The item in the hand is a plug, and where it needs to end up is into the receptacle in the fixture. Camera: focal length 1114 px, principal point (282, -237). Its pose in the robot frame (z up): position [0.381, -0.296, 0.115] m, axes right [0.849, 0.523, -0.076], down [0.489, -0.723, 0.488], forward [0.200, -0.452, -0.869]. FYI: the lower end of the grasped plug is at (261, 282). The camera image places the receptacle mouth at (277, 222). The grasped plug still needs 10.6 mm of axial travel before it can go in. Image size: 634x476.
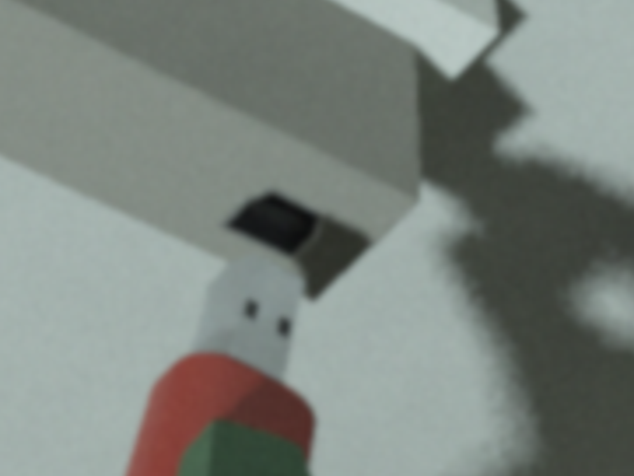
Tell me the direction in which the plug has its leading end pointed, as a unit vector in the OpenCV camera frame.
[0.19, -0.48, 0.86]
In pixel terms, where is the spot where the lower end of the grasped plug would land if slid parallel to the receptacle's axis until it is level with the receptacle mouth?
(271, 193)
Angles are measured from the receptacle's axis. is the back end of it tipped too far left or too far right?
left
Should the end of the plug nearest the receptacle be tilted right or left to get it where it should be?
left
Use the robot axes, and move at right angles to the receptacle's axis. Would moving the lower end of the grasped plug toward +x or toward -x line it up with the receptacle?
+x
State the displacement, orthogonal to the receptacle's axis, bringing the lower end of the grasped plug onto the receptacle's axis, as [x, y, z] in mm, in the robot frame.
[2.9, -3.5, 0.0]
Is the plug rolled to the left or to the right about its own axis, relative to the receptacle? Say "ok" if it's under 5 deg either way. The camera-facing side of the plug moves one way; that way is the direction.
ok
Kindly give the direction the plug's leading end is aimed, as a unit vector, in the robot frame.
[0.09, 0.06, -0.99]
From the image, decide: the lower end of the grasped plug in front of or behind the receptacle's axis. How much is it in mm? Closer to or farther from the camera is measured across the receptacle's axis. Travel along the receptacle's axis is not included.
in front, 4.5 mm
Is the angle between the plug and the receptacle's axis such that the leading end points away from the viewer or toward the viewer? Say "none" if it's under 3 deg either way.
none
